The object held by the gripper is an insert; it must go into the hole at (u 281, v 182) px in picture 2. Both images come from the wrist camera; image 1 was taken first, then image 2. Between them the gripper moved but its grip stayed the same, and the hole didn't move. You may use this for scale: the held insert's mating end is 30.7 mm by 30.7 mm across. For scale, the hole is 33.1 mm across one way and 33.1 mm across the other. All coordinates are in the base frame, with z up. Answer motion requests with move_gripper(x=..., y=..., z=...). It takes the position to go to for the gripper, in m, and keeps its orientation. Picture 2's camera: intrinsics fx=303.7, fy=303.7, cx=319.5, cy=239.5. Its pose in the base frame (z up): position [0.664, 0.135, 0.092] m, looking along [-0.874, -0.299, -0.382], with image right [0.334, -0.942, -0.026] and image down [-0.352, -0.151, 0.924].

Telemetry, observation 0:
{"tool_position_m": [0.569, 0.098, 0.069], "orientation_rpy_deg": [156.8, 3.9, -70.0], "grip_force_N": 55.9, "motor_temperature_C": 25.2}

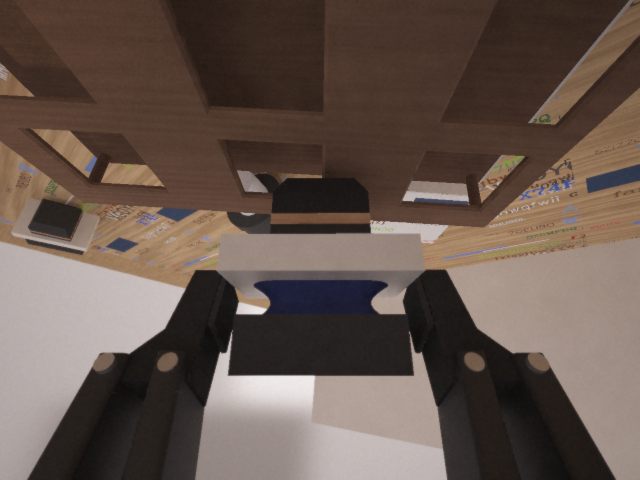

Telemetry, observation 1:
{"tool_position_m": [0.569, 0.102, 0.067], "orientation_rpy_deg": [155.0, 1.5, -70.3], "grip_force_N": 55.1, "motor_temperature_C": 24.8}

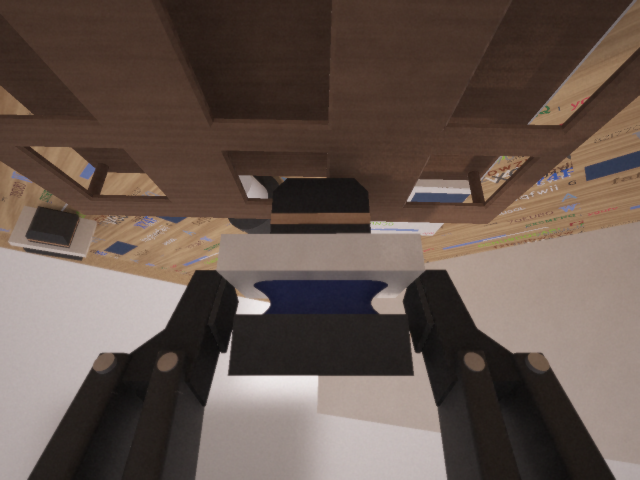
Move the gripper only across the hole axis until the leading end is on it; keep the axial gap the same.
move_gripper(x=0.567, y=0.117, z=0.067)

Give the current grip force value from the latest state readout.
55.1 N

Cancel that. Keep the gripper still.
move_gripper(x=0.569, y=0.102, z=0.067)
